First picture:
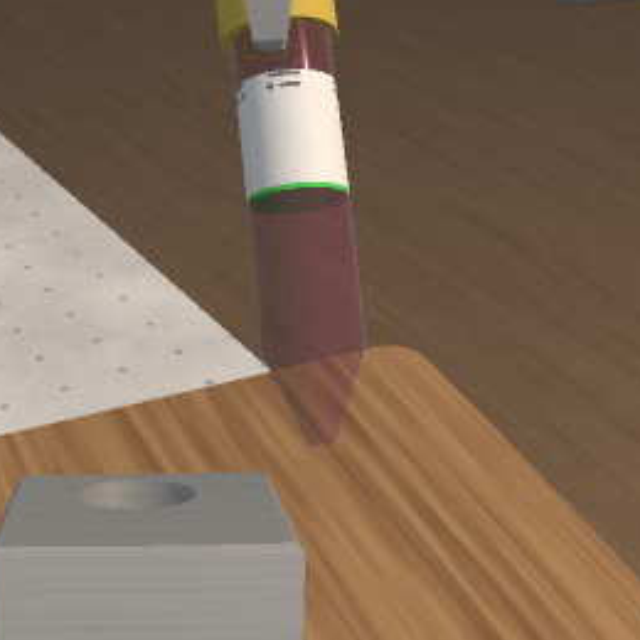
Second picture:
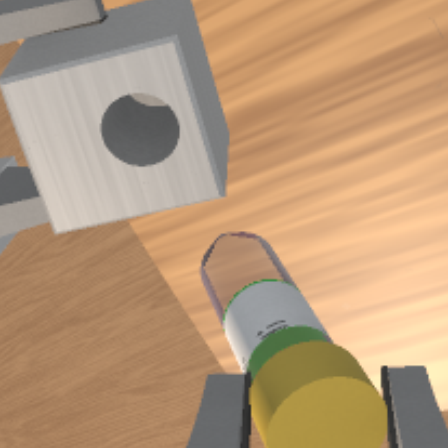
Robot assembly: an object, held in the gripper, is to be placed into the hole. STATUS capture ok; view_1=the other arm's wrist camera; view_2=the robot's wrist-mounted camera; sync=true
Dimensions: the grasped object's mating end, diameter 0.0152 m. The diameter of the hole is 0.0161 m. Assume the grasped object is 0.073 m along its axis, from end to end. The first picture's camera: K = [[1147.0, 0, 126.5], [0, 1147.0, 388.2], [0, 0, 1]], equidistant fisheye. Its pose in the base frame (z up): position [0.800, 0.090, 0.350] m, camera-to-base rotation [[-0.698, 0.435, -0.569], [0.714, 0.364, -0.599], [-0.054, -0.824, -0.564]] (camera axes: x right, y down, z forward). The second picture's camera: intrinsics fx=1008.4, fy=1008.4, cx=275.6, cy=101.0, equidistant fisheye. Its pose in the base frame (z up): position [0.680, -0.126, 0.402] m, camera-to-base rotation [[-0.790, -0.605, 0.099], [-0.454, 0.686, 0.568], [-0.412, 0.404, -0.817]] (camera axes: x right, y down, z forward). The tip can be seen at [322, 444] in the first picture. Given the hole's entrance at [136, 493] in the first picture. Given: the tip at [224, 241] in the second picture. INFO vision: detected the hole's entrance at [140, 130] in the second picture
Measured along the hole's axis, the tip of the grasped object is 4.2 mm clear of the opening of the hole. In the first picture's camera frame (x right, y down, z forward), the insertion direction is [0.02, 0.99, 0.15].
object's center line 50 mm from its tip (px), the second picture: [287, 356]
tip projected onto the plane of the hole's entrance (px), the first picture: [321, 472]

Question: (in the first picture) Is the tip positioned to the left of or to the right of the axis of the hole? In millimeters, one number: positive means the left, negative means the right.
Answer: -25.7

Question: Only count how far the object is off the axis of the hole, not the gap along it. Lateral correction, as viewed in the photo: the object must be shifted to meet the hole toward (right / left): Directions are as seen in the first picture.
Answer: Left

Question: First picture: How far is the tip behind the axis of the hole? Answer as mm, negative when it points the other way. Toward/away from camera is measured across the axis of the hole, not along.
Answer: 12.6

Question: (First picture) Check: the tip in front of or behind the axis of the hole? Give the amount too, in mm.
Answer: behind, 12.6 mm

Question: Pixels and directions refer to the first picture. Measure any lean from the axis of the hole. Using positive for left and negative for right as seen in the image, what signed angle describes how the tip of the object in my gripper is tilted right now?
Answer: -5°
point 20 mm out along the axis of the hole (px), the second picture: [128, 174]

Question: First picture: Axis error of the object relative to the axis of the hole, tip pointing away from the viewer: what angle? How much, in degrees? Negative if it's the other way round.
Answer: -14

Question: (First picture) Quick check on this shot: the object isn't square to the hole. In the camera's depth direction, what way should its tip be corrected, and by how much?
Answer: Away from the camera, 14°
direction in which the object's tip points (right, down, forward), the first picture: [0.07, 0.99, -0.10]
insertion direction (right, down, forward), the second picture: [-0.02, -0.37, 0.93]
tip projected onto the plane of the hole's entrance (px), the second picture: [225, 231]
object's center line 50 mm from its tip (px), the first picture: [288, 111]
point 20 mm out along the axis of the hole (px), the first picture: [134, 345]
